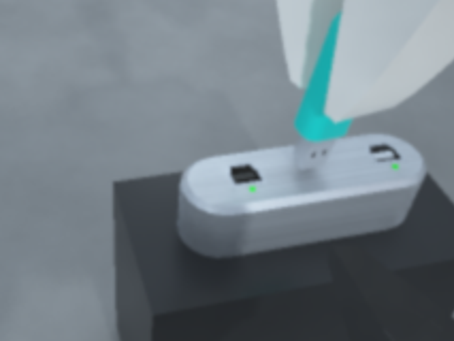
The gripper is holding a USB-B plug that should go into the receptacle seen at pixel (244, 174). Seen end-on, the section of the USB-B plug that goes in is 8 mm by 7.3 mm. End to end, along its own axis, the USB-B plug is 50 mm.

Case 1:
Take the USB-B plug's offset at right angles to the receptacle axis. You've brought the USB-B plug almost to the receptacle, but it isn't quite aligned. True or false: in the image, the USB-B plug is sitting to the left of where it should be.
False
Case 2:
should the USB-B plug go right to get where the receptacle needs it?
no
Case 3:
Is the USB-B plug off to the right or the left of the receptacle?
It's off to the right.
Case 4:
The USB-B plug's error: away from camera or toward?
Away from the camera.
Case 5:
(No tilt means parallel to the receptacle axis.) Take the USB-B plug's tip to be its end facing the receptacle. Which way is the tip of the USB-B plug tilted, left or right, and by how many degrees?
Left, 5 degrees
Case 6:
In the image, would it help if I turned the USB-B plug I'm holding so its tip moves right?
Yes
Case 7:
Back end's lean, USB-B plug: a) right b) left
a
